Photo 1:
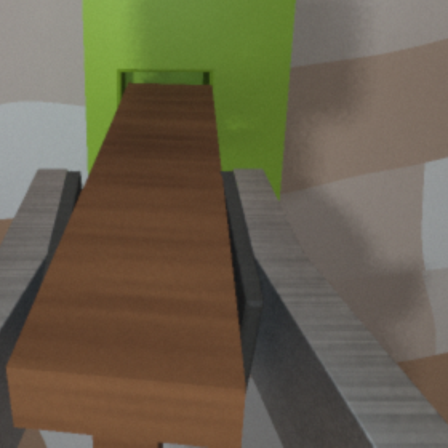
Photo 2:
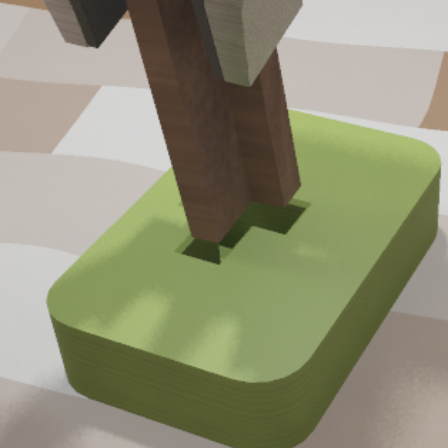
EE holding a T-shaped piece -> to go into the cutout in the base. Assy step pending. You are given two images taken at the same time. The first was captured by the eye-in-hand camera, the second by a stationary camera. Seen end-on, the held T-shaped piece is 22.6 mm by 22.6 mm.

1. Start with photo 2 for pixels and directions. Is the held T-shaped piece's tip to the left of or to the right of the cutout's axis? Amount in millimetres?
0.9 mm right
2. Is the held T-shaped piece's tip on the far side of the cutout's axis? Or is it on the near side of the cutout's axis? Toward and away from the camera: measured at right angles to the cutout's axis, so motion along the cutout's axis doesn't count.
Near side
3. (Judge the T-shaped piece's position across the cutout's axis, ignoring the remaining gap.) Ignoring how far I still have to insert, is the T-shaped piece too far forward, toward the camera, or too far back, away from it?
It's too far forward.
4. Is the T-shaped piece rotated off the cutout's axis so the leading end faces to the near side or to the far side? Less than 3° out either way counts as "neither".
neither
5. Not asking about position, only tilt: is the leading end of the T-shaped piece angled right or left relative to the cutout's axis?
Right
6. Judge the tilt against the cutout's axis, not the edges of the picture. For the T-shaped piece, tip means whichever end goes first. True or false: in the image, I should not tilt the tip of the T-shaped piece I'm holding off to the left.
False
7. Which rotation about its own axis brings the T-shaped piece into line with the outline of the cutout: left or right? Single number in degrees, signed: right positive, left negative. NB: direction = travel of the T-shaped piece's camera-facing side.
0
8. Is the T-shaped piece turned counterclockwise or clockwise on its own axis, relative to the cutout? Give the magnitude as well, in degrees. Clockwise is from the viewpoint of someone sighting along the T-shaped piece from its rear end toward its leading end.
0°
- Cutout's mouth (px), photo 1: (164, 115)
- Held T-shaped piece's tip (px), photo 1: (169, 122)
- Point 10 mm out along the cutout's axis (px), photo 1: (165, 128)
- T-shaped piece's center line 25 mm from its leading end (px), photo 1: (163, 169)
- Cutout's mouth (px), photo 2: (228, 222)
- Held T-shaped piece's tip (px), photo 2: (231, 207)
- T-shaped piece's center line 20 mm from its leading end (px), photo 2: (212, 128)
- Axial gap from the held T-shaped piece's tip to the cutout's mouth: 4.5 mm
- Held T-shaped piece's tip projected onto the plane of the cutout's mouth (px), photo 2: (233, 224)
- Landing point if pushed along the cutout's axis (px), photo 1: (169, 116)
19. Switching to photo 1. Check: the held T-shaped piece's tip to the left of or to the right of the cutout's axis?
Right
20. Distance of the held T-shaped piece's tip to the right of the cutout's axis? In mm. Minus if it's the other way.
1.3
